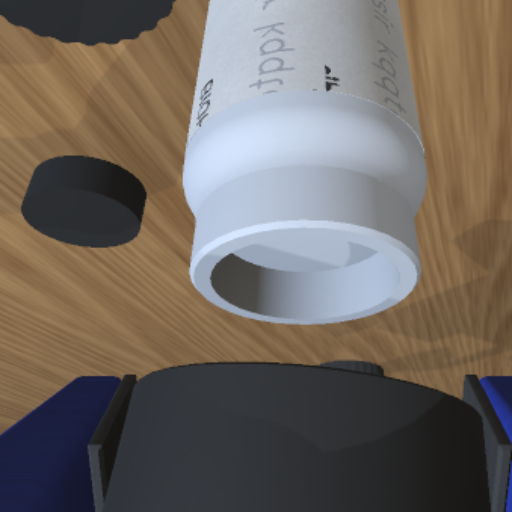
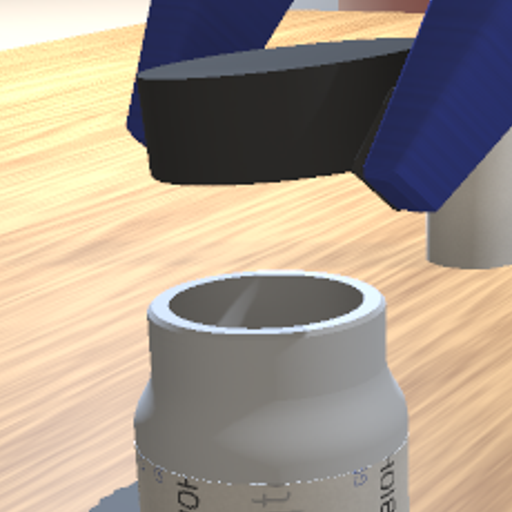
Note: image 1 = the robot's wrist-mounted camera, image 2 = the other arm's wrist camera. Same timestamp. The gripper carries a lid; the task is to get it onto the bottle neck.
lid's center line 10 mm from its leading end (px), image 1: [298, 497]
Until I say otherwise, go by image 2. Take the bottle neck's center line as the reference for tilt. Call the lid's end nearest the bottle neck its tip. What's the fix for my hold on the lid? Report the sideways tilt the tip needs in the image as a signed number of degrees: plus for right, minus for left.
-4.6°
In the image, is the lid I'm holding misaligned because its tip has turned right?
Yes
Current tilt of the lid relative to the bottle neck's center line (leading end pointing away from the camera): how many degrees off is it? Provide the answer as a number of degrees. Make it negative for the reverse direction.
-2.9
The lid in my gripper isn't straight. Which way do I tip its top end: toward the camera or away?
Toward the camera.
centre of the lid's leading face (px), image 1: [305, 411]
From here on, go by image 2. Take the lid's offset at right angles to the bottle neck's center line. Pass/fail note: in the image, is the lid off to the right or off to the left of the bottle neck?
Off to the right
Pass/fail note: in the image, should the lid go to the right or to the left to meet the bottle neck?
To the left
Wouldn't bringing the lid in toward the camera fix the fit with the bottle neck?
Yes
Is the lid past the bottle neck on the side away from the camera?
Yes
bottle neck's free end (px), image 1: [305, 283]
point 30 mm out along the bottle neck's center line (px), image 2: [258, 111]
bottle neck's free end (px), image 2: [266, 300]
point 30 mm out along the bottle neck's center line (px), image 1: [306, 489]
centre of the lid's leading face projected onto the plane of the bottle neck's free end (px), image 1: [304, 265]
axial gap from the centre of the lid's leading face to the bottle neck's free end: 21.7 mm
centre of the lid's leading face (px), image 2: [292, 158]
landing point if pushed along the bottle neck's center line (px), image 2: [296, 291]
